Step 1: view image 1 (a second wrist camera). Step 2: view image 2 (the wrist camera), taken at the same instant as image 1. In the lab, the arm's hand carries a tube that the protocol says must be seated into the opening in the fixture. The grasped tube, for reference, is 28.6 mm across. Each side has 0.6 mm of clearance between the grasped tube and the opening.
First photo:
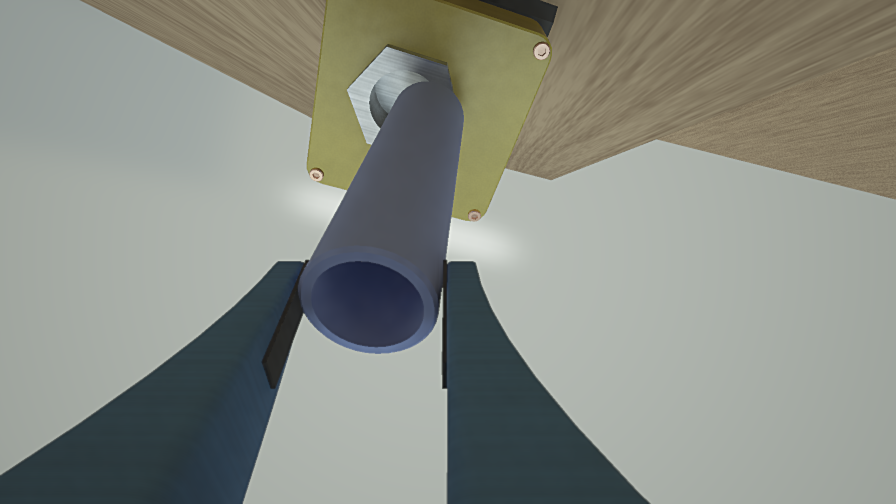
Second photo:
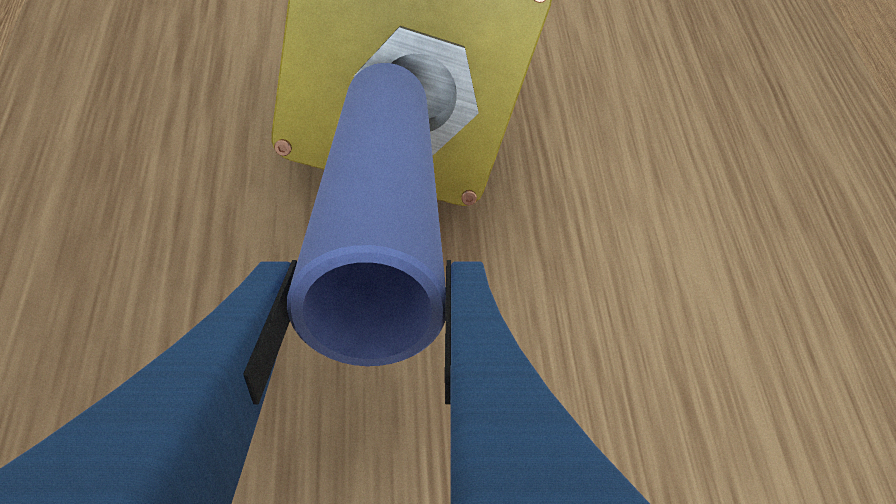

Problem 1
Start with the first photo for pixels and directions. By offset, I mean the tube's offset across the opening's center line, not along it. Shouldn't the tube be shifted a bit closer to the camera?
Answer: No
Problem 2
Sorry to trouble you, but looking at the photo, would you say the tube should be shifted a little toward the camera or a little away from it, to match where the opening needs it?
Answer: away
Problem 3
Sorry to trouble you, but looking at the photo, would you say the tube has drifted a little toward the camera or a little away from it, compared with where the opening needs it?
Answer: toward
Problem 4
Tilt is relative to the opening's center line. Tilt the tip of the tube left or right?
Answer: Left
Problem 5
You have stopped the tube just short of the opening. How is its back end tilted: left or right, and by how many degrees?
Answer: Left, 4°
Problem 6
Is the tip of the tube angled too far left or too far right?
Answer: Too far right
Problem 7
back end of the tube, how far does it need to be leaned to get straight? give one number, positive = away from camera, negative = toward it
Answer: +3°
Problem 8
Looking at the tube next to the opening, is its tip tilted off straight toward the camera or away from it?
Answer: Its tip is tilted off away from the camera.
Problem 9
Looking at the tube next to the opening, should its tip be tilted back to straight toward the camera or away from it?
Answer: Its tip should be tilted back toward the camera.
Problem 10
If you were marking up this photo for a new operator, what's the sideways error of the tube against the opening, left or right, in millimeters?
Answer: Right, 10.1 mm
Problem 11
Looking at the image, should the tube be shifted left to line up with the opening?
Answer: Yes
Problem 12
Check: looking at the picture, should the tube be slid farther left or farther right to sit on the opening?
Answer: Farther left
